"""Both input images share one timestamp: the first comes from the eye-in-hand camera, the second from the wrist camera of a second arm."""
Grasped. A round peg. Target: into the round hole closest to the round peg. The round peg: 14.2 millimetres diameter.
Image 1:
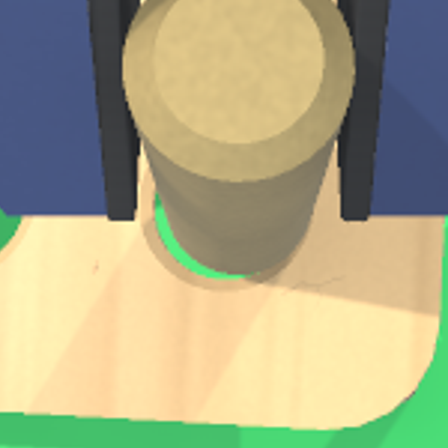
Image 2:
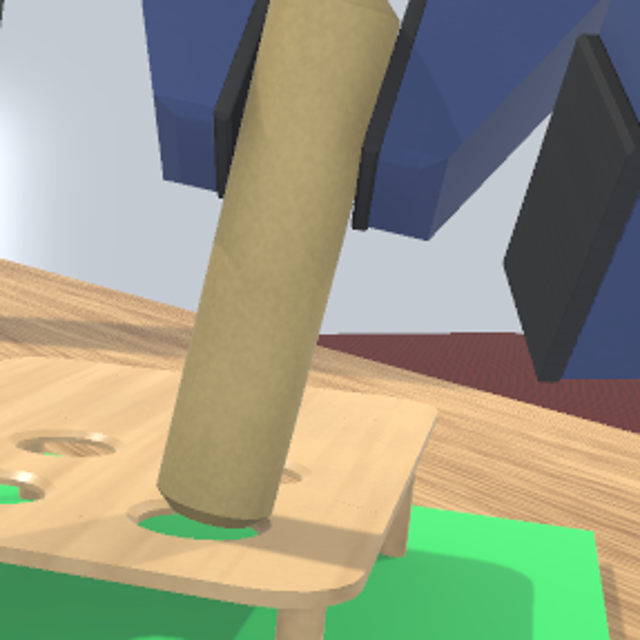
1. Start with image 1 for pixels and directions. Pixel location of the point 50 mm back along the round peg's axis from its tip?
(238, 95)
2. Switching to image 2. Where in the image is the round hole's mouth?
(198, 517)
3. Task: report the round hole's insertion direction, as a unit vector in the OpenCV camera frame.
[-0.06, 0.97, 0.22]
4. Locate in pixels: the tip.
(210, 512)
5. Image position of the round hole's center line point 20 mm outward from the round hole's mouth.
(211, 353)
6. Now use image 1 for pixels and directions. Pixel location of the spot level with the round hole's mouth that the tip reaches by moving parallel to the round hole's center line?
(240, 205)
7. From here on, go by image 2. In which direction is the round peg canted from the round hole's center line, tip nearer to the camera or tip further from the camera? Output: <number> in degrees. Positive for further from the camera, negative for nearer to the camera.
1
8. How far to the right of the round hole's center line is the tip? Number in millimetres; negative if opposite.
1.4
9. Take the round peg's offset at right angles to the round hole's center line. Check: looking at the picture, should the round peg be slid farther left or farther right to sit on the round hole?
Farther left
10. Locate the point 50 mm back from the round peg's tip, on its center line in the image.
(316, 87)
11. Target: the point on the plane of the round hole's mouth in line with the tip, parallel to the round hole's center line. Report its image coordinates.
(209, 520)
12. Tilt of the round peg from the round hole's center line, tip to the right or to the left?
Left
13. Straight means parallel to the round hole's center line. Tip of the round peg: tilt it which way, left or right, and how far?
9° to the right
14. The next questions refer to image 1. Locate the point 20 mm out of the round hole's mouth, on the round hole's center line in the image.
(187, 172)
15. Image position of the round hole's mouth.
(225, 203)
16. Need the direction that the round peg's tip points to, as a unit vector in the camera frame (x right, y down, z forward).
[0.00, 0.09, 1.00]
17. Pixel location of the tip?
(238, 204)
